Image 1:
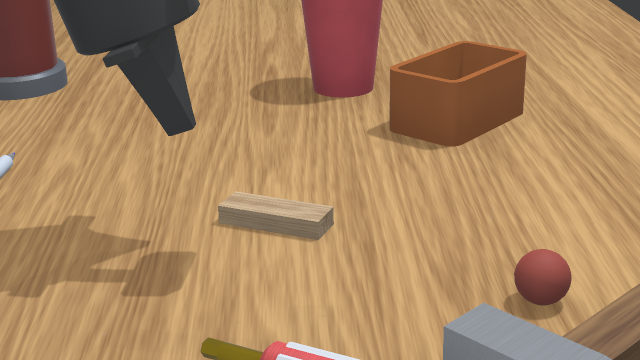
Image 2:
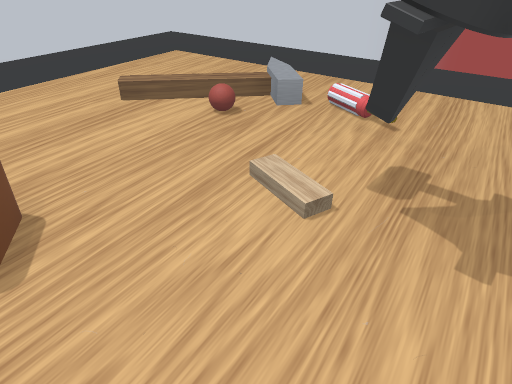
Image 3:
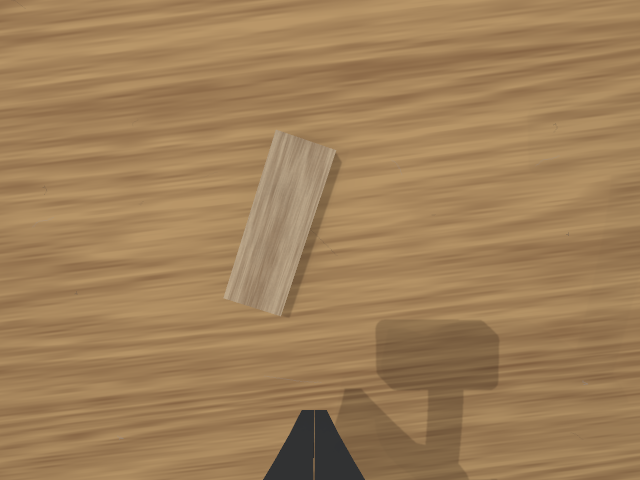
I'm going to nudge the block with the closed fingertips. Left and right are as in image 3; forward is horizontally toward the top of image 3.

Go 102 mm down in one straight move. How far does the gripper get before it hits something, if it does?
About 68 mm
